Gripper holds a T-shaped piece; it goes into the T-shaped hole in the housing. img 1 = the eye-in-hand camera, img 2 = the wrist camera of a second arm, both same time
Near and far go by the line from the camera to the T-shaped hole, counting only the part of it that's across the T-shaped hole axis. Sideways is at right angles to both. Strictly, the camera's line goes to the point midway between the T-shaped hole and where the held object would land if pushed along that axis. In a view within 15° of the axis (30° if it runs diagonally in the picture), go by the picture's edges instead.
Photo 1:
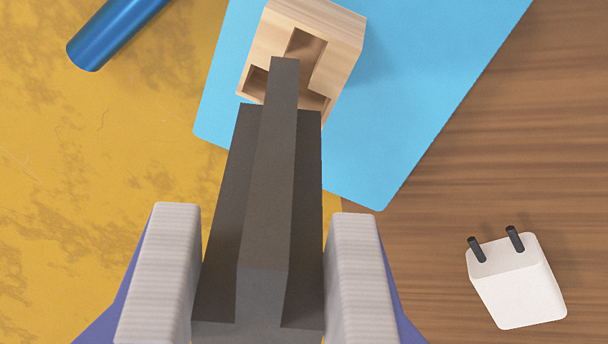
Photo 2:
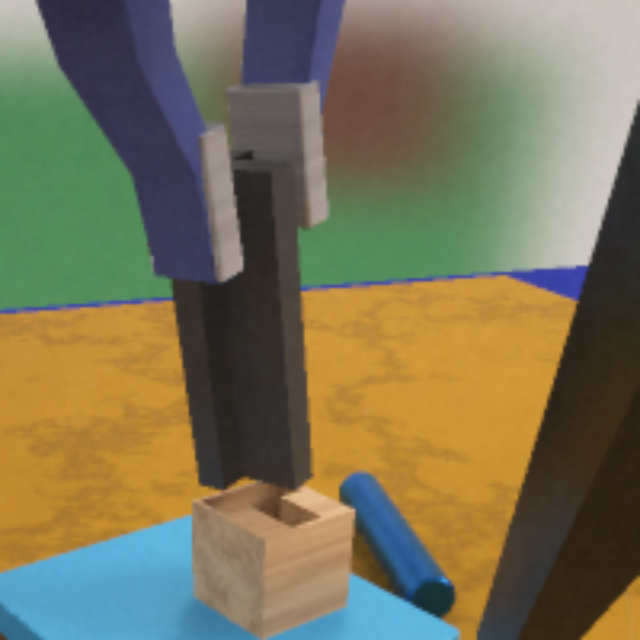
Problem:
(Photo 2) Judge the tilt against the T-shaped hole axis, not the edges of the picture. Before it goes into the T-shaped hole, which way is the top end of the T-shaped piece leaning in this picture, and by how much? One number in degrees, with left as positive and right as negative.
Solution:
6°

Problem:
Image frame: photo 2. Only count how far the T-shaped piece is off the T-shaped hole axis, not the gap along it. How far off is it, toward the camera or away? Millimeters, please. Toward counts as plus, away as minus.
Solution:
-5 mm

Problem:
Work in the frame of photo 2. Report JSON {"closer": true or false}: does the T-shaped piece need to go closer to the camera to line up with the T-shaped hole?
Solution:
{"closer": true}

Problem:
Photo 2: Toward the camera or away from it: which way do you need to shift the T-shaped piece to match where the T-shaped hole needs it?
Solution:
Toward

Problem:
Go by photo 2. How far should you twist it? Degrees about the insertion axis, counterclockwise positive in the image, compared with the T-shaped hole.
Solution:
-15

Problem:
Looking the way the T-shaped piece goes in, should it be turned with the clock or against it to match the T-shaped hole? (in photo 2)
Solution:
With it

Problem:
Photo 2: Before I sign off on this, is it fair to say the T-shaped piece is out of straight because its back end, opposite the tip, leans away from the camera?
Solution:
No

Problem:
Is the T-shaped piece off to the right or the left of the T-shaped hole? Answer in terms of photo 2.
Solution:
It's off to the left.

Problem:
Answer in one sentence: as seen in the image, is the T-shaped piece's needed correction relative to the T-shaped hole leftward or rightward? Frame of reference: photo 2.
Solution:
Its needed correction is rightward.

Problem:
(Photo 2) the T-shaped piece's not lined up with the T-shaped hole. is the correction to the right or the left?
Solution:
to the right
